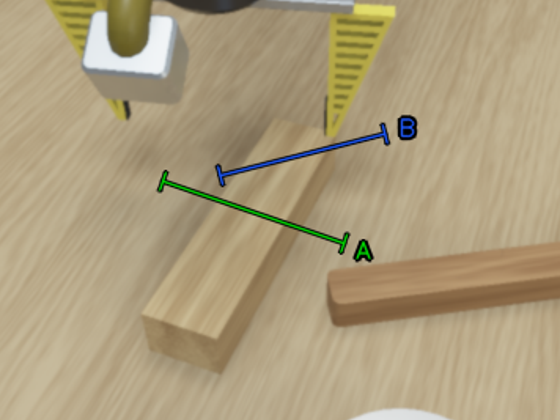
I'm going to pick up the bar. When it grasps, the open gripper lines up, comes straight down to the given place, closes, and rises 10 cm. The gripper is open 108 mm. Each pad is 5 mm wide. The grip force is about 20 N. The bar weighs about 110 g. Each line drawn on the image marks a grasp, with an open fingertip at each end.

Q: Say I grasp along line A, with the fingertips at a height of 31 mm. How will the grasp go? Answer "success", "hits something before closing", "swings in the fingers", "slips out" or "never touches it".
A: never touches it
